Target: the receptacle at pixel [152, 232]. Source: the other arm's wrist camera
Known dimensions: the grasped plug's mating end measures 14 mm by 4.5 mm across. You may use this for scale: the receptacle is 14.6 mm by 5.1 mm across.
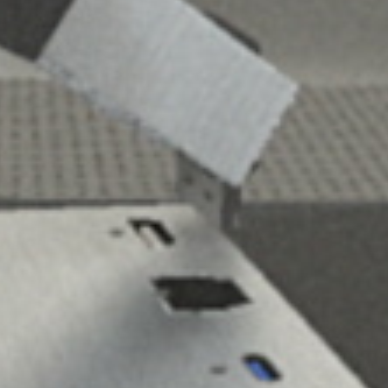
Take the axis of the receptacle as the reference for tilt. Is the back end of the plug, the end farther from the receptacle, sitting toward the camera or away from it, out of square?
Toward the camera
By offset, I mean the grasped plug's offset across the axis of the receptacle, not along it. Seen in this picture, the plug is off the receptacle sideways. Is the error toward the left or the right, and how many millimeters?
Toward the right, 8.5 mm
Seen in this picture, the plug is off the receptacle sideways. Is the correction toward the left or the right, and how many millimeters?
Toward the left, 8.5 mm
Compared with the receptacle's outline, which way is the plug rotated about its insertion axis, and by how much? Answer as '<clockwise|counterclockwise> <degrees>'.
counterclockwise 14
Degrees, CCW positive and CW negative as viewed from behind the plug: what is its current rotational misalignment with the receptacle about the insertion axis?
14°
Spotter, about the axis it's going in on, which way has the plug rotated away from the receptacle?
Counterclockwise
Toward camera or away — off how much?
7.9 mm away from the camera.
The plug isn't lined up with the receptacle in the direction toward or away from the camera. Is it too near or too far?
Too far
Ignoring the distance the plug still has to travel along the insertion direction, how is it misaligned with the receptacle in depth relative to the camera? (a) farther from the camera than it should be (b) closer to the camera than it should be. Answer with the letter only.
a
